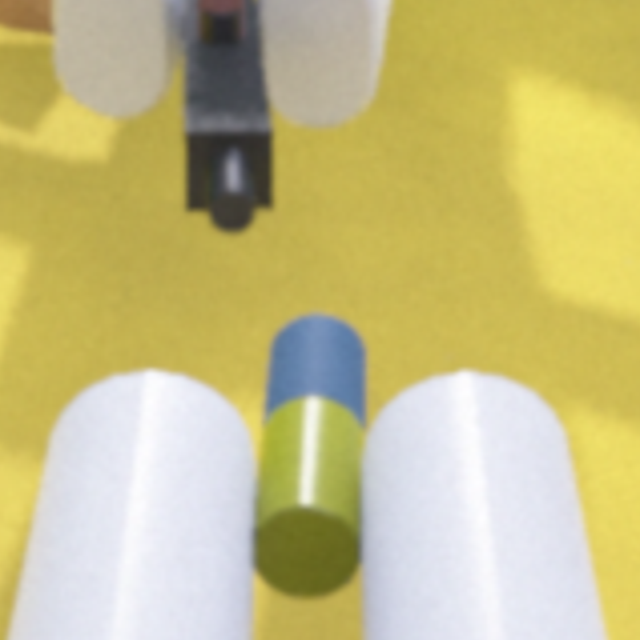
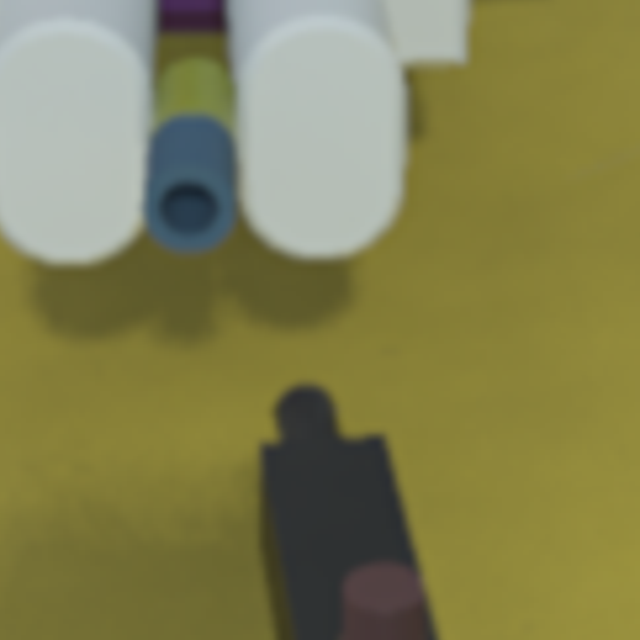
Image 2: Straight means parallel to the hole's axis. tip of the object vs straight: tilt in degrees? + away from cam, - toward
-4°
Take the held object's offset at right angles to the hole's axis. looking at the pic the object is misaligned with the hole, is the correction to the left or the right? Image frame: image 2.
to the left
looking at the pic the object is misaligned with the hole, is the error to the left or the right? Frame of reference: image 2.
to the right
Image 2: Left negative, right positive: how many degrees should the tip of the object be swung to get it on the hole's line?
6°
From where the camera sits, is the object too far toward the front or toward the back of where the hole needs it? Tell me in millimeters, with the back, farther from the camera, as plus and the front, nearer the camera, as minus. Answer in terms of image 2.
+2.6 mm
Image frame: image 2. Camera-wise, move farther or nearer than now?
Nearer
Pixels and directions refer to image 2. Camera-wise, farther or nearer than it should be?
Farther
